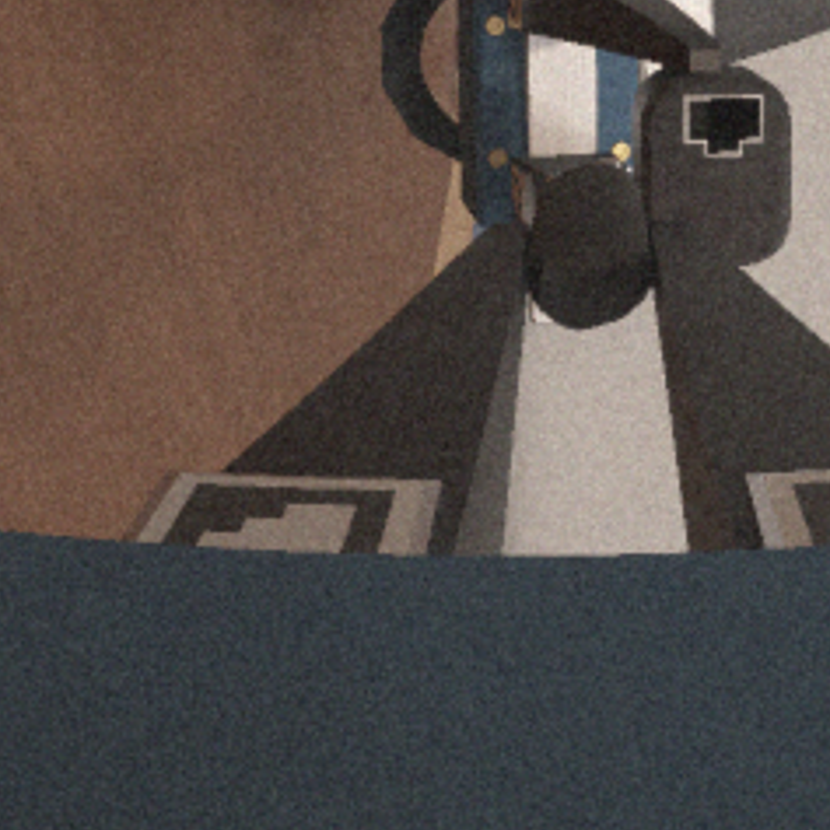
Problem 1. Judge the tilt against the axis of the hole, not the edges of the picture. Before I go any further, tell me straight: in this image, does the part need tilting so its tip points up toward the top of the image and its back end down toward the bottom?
No

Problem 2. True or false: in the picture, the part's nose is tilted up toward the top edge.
True

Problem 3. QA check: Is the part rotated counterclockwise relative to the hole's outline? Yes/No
Yes

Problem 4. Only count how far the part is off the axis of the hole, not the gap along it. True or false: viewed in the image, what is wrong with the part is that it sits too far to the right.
False

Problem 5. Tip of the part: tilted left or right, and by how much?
Right by 2°

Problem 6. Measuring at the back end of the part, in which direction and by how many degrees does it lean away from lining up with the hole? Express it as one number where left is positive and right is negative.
+2°

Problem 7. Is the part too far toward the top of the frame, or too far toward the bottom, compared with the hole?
Too far toward the bottom

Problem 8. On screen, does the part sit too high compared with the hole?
No

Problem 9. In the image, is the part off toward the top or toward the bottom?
Bottom
